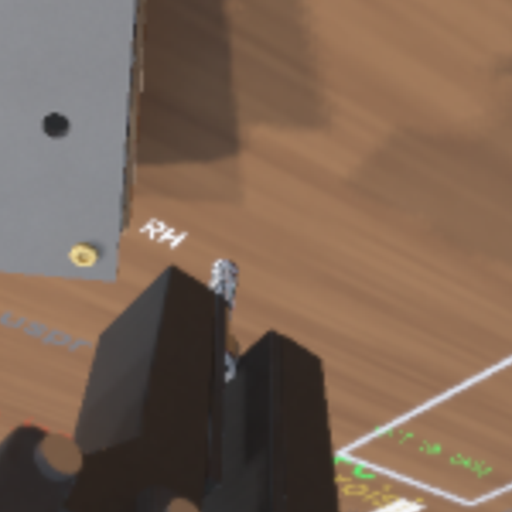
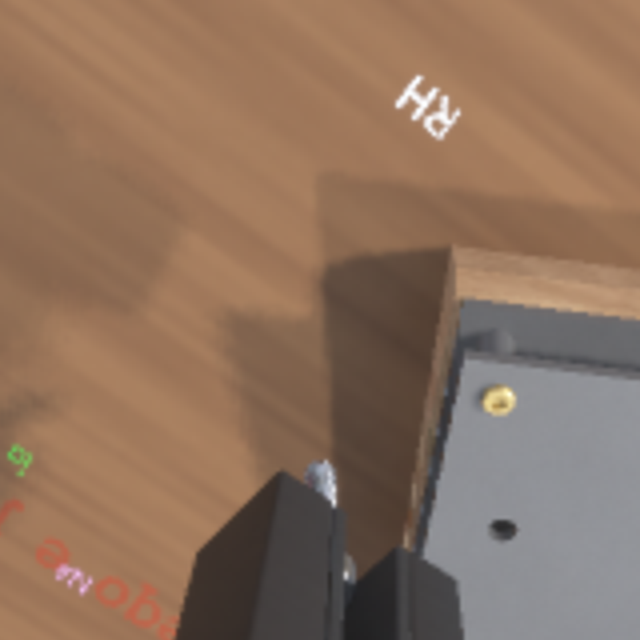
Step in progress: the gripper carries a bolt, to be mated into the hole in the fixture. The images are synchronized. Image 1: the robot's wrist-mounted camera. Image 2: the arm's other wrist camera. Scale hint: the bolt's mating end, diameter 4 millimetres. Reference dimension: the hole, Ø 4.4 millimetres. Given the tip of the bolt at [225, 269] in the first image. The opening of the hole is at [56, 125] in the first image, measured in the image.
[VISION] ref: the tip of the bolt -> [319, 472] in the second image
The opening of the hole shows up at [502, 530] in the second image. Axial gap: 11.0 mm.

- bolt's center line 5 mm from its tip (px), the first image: [222, 289]
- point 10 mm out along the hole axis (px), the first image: [48, 160]
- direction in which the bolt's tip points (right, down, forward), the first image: [0.11, -0.60, 0.79]
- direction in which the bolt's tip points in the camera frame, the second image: [-0.03, -0.65, 0.76]
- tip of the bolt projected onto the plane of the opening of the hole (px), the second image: [325, 421]
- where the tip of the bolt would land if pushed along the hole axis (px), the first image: [225, 227]

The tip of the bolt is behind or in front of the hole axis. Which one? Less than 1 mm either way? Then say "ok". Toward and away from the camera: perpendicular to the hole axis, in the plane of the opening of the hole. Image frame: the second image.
in front

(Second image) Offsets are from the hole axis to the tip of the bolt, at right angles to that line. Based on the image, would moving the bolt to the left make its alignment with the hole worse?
Yes

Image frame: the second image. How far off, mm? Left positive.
25.2 mm

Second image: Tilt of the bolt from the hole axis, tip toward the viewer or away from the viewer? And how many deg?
Can't tell exactly from this view: somewhere between 24 degrees toward and 13 degrees away. I'd look again from closer, or from another side.

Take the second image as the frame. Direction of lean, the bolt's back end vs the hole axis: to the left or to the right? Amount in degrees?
Hard to tell from this view: somewhere between 16 degrees left and 17 degrees right. I'd look again from closer, or from another side.

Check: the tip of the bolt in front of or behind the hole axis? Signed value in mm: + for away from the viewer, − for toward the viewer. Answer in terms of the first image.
15.4
